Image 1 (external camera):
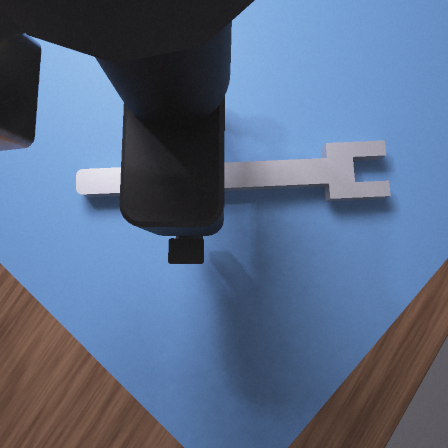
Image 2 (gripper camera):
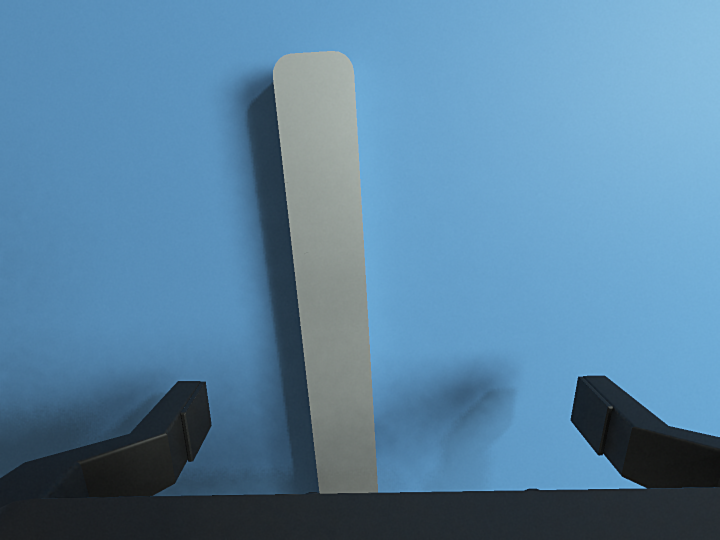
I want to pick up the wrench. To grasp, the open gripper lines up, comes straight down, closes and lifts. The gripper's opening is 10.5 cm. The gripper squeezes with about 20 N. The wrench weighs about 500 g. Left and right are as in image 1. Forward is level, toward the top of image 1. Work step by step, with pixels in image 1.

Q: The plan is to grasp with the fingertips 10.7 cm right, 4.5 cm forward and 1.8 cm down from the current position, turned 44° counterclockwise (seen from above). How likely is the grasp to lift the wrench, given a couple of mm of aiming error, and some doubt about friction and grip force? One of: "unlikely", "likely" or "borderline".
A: Open fingertips: [283, 62] and [375, 151]
Their height above the table: 0.3 cm
Way in: a finger hits the wrench at [374, 154].
Answer: unlikely
